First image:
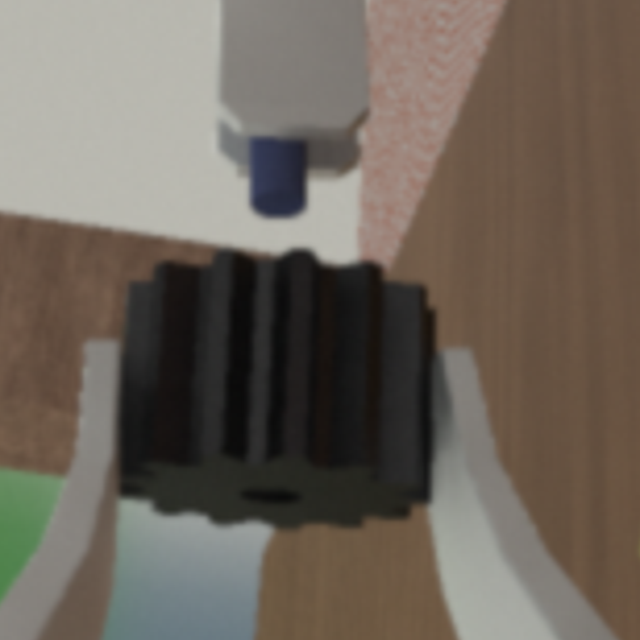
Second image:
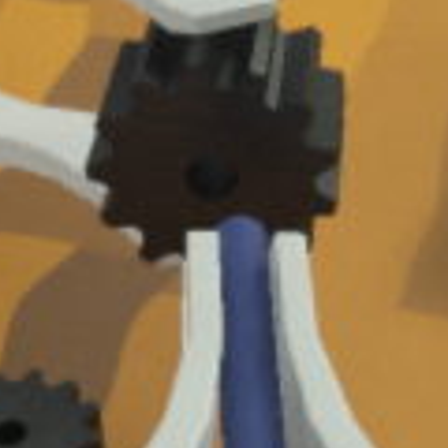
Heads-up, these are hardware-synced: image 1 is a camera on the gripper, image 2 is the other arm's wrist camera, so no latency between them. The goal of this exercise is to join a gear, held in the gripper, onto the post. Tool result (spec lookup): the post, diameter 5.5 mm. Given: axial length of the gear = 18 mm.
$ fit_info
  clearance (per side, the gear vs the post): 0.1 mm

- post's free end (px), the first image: (278, 205)
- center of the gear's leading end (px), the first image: (280, 303)
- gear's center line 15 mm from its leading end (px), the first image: (273, 461)
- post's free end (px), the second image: (239, 239)
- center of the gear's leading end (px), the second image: (212, 178)
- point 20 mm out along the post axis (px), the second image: (232, 142)
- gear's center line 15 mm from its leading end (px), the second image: (225, 109)
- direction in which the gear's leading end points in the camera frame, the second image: [-0.16, 0.60, -0.79]
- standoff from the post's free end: 12 mm
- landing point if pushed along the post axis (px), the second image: (214, 238)
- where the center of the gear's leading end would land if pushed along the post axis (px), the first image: (280, 191)
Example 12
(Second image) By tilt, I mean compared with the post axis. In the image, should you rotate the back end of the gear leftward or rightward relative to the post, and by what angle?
Leftward, 8°
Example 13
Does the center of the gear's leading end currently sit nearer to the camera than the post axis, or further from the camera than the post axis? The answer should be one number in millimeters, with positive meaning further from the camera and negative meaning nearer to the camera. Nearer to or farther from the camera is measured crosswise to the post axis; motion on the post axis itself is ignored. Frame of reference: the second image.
0
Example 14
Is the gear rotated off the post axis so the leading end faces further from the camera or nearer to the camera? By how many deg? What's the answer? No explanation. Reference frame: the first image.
nearer, 7 degrees
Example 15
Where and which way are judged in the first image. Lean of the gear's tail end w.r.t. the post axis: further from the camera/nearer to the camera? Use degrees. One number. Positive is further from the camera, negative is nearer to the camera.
7
